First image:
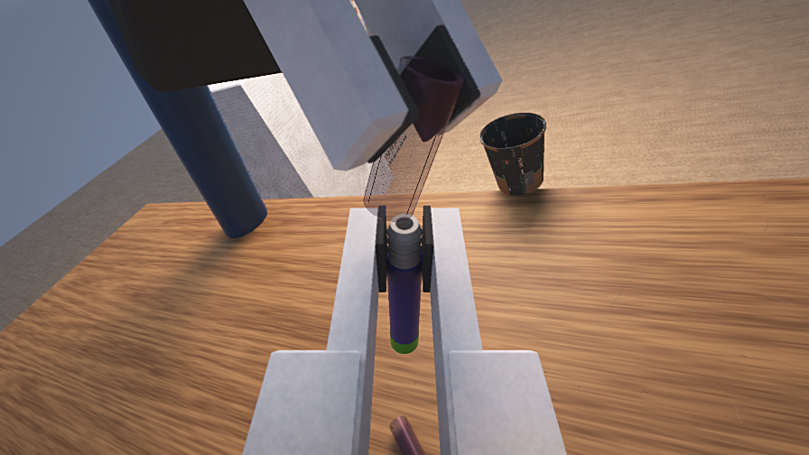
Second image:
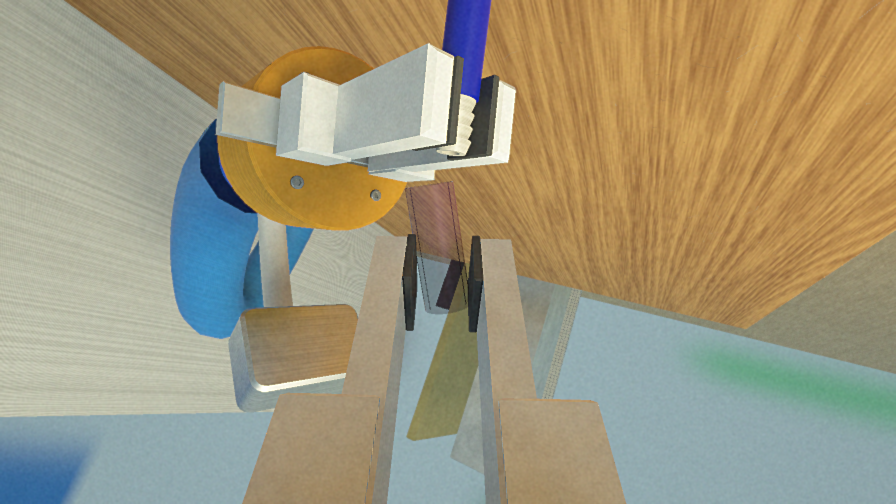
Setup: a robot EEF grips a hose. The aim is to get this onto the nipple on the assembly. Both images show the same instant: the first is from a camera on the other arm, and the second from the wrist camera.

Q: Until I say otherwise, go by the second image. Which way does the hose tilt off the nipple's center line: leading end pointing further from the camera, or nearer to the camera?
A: Nearer
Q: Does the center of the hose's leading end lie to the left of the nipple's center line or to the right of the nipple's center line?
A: Left
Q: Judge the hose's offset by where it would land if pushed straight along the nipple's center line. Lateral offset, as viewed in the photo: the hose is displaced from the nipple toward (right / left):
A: Left
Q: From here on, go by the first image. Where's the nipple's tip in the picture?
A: (404, 223)
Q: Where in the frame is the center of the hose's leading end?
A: (388, 205)
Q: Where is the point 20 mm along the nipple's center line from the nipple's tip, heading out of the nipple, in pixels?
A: (404, 166)
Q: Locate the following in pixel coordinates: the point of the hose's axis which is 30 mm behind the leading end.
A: (423, 96)
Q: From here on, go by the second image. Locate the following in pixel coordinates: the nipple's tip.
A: (450, 152)
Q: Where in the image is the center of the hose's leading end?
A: (428, 184)
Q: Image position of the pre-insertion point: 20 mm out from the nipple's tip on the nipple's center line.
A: (441, 224)
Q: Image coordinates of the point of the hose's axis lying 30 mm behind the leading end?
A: (445, 287)
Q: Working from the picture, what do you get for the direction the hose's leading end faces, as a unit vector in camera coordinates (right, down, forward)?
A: [-0.15, -0.97, -0.17]
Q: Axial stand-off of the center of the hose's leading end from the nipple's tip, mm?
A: 9.5 mm
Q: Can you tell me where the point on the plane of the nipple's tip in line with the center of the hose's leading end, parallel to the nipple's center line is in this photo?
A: (433, 150)
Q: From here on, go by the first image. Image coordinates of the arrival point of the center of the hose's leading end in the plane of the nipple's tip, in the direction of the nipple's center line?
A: (389, 230)
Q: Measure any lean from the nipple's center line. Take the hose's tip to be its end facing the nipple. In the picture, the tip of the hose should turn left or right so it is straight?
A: right
